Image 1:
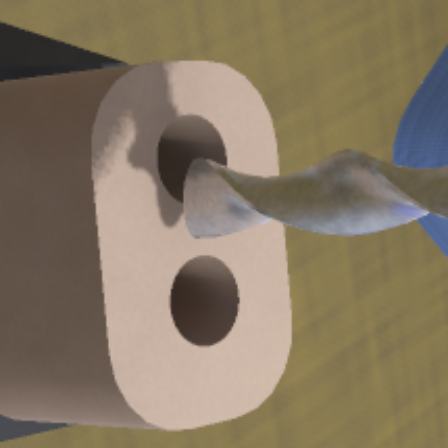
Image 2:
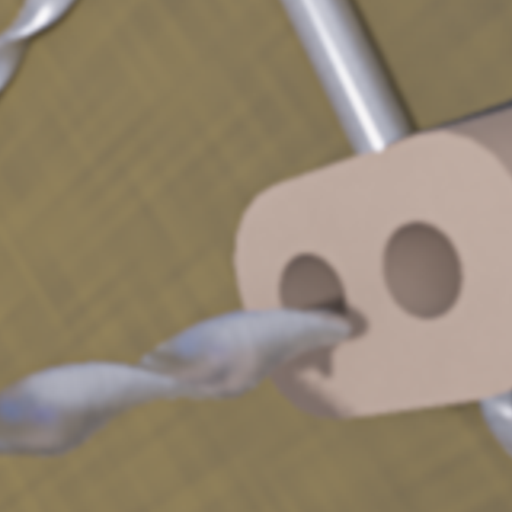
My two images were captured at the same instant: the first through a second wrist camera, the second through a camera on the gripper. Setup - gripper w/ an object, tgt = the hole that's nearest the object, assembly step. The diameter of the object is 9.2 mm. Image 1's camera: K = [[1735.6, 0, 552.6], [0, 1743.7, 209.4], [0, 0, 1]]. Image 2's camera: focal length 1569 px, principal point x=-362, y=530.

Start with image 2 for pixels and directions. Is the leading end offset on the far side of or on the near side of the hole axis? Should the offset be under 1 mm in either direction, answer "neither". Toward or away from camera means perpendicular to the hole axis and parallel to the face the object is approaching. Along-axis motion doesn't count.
Near side
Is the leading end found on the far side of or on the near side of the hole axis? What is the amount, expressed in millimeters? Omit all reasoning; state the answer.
4 mm to the near side
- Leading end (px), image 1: x=197, y=198
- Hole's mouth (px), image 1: x=192, y=159
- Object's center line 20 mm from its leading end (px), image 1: x=322, y=192
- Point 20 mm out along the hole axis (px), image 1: x=314, y=151
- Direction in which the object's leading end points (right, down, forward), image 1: [-0.80, 0.02, 0.60]
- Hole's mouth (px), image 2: x=312, y=297
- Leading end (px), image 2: x=319, y=327
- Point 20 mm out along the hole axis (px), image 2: x=171, y=341
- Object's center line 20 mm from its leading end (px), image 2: x=175, y=373
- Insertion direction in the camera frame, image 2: [0.91, -0.29, 0.29]
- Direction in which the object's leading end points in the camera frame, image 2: [0.91, -0.29, 0.29]
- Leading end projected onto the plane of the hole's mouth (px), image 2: x=346, y=319
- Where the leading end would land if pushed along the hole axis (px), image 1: x=174, y=199
